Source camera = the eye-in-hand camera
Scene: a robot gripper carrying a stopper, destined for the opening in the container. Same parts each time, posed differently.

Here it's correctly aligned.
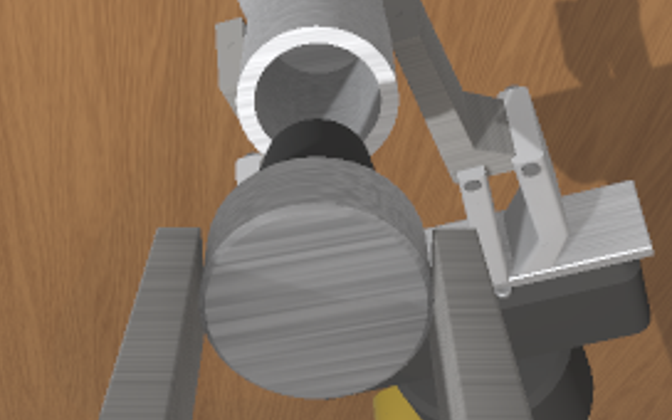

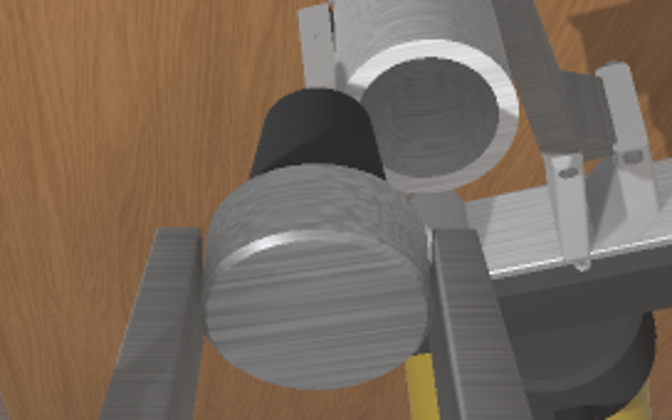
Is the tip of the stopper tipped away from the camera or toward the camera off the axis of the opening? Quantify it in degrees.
Toward, 6°
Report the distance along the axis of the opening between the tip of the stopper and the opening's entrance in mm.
3 mm

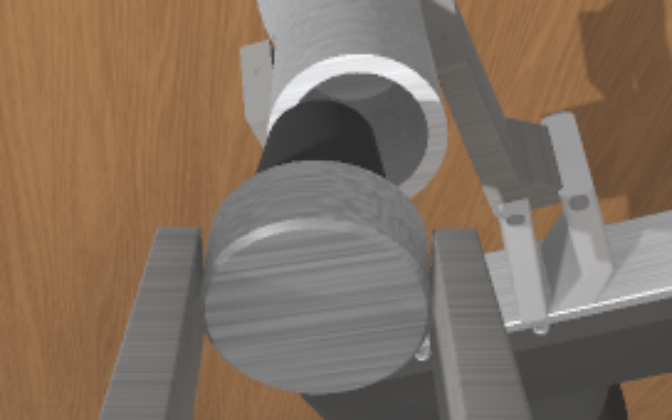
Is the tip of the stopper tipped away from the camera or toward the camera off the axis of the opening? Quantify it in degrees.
Toward, 8°
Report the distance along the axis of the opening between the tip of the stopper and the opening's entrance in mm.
3 mm

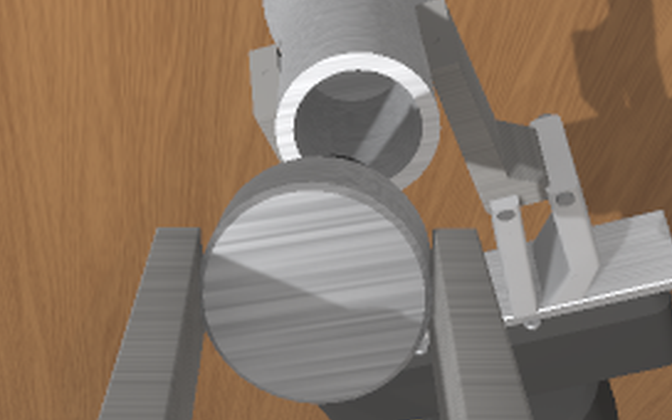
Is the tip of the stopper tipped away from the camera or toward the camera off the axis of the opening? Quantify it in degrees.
Away, 11°
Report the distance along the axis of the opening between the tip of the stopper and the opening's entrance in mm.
22 mm

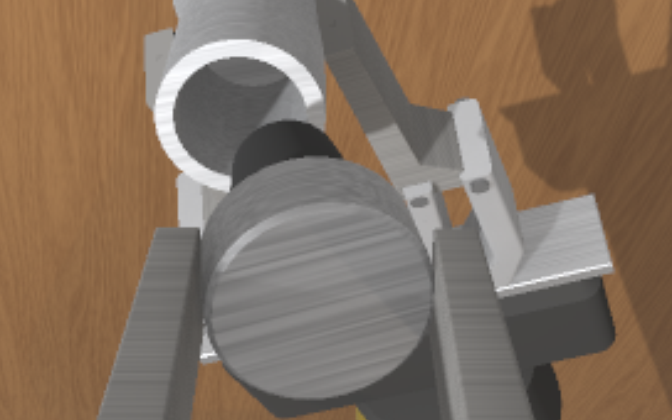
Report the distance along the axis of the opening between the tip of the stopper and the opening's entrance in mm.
15 mm

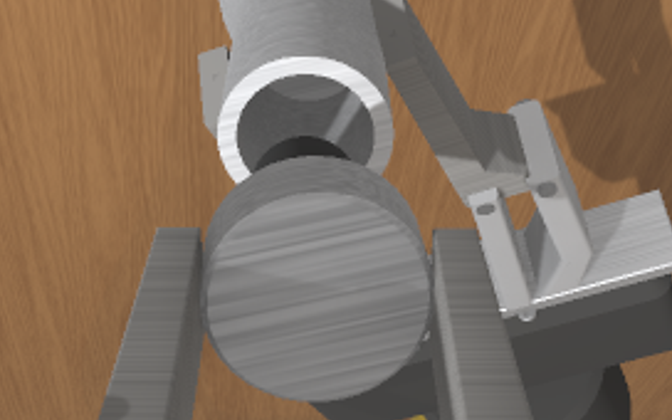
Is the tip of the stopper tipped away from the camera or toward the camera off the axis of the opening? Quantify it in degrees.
Away, 6°
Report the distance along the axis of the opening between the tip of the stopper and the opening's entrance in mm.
7 mm

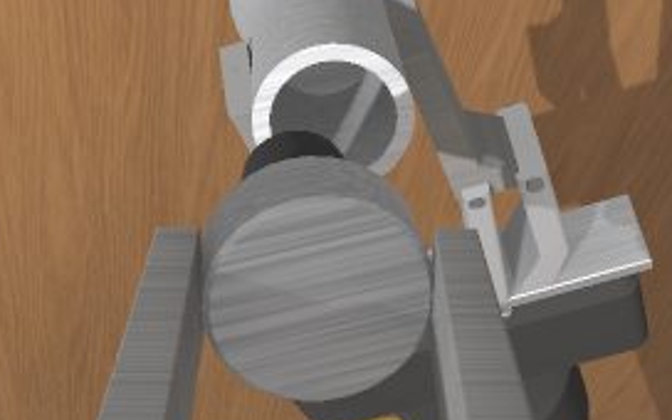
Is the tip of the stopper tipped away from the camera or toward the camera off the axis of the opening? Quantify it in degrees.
Away, 2°
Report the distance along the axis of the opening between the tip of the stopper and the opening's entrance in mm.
24 mm

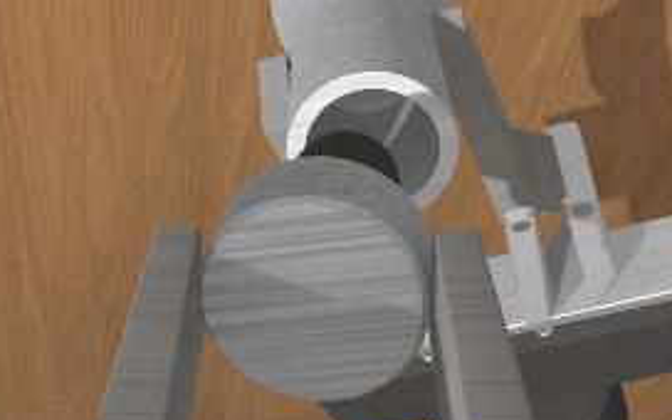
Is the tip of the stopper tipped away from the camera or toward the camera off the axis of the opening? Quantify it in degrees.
Away, 4°
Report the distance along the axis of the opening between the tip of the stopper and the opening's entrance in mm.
11 mm
